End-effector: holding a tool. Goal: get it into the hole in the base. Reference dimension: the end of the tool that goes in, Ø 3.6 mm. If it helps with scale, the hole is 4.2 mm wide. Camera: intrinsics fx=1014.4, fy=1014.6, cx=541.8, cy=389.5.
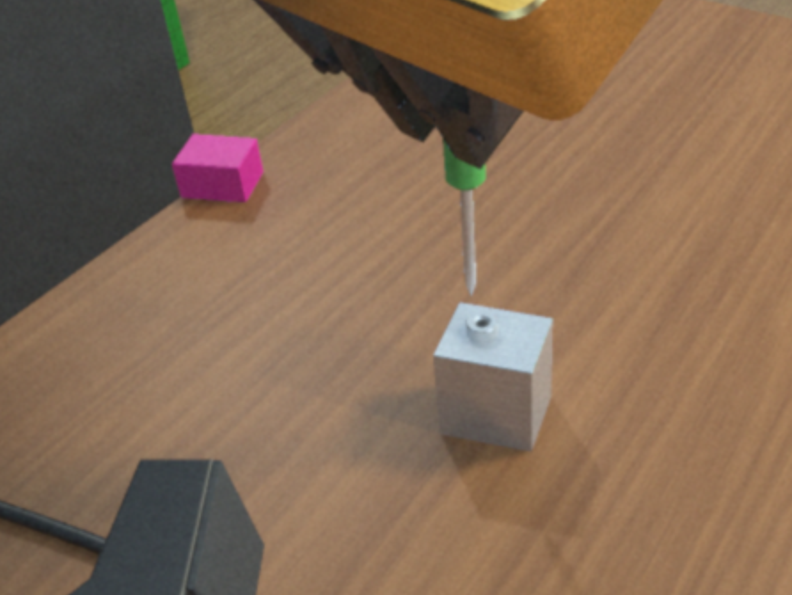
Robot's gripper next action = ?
Shift the tool 3.0 mm right and 0.5 mm farther from the camera. Then slide it straight in.
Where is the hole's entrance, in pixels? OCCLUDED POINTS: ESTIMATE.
x=481, y=321
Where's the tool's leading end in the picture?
x=471, y=294
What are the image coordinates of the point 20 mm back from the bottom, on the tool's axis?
x=468, y=241
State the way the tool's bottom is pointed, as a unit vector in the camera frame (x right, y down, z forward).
[-0.01, 0.72, 0.70]
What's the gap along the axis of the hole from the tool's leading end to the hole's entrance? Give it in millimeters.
11.2 mm
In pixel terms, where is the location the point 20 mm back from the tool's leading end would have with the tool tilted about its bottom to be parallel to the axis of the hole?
x=468, y=241
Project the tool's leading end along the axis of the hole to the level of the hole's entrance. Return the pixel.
x=472, y=322
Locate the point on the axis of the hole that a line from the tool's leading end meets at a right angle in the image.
x=480, y=293
